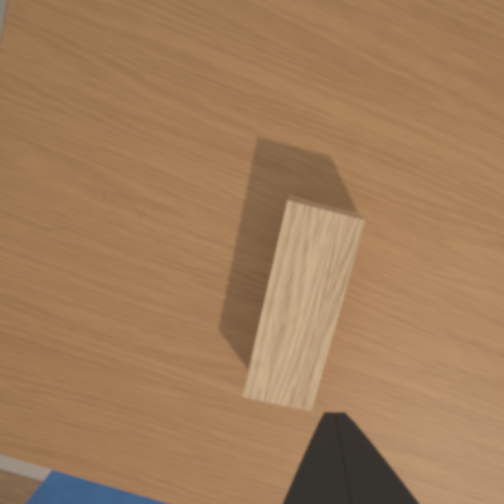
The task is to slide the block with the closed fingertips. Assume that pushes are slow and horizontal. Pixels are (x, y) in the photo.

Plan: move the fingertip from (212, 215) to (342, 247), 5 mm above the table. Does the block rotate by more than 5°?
Yes
